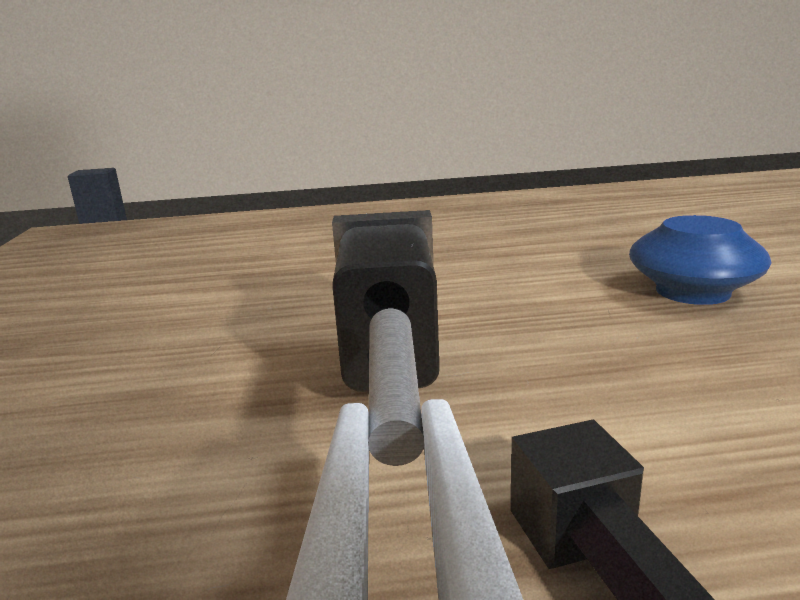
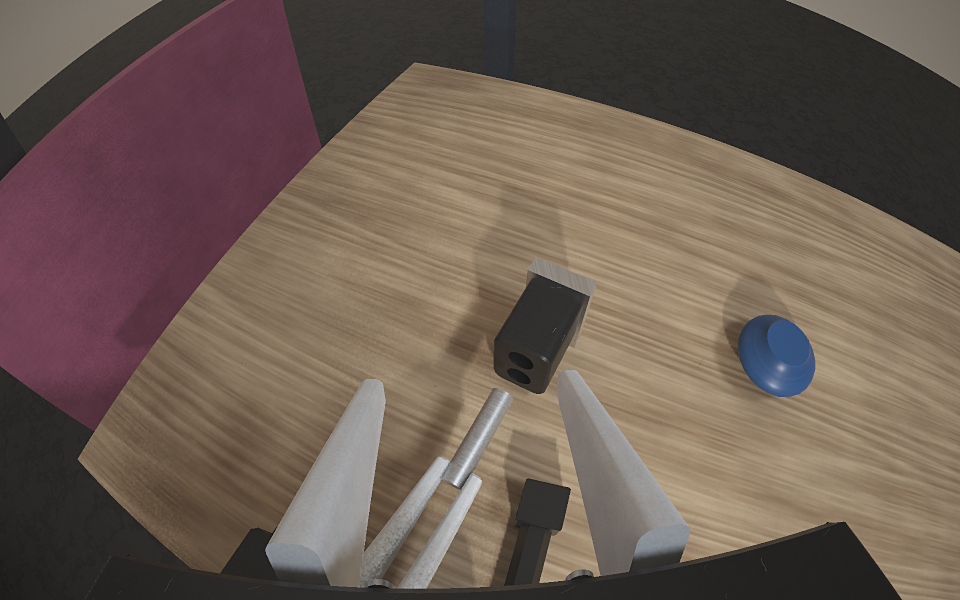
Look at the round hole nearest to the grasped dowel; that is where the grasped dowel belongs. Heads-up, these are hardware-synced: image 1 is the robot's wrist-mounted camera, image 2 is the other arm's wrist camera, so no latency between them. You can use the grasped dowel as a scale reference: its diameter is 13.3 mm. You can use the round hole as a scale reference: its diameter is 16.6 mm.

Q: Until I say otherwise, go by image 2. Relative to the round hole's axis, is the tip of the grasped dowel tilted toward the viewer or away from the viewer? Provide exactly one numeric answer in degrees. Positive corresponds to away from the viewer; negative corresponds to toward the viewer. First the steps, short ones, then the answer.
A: If it were straight, the grasped dowel would be seen about 69° from end-on
It's seen about 72° from end-on
Its rear end leans 72 - 69 = 3° away from the viewer, so its tip points toward the viewer
Final answer: -3
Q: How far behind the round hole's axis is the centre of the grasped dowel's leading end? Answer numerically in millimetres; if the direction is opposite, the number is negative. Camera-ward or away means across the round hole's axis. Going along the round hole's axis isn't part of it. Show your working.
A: Image 2: tip at [503, 394], round hole at [520, 360]
Image 1: tip at [390, 327], round hole at [386, 302]
Let g be the gap along the axis, d the offset away from image 2's camera, and s the offset to the right in image 2
s ≈ 0.7 mm
In image 2 it looks 21.5 mm out along the axis: 0.9 g + 0.43 d = 21.5
In image 1 it looks 7.9 mm out along the axis: 0.38 g + 0.92 d + 0.13 s = 7.9
Solving: g = 24.7 mm, d = -1.7 mm
Final answer: -1.7
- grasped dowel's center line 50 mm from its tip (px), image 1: [395, 421]
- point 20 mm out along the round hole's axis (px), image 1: [387, 325]
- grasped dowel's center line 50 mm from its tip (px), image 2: [459, 470]
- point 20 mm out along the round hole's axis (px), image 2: [505, 388]
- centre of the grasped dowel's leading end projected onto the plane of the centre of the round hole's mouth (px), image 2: [522, 360]
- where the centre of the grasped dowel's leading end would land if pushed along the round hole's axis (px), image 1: [389, 298]
